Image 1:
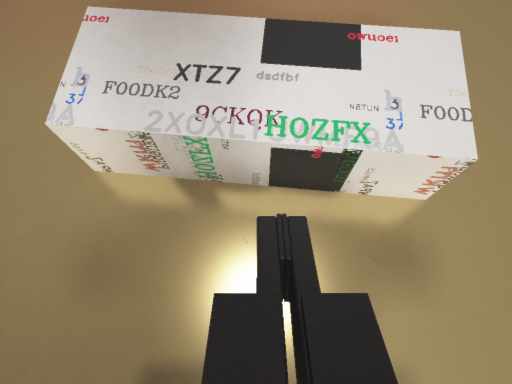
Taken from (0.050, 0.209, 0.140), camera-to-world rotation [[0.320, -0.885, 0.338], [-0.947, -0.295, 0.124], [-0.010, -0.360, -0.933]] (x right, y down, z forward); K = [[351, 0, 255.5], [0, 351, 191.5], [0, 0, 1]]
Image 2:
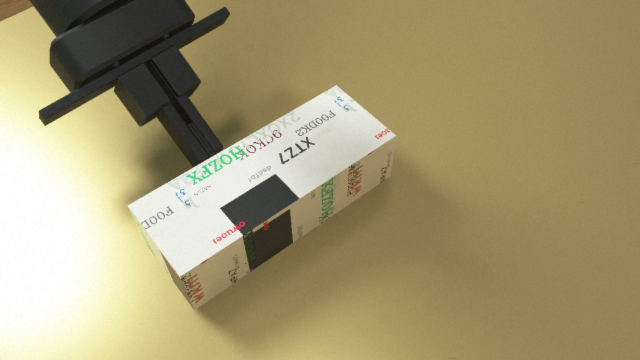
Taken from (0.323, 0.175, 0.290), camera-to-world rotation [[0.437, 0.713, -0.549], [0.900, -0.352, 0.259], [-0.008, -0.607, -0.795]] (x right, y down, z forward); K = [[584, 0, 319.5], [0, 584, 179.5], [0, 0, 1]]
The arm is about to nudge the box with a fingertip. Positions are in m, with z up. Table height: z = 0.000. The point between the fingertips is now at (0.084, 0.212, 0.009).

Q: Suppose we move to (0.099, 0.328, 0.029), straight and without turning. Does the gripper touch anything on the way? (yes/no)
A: yes

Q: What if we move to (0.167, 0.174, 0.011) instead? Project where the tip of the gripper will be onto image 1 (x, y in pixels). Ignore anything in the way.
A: (416, 86)

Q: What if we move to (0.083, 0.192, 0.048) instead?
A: (358, 226)

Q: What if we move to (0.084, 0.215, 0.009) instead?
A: (272, 231)

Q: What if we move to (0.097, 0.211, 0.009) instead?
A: (292, 205)

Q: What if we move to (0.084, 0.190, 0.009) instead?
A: (336, 252)
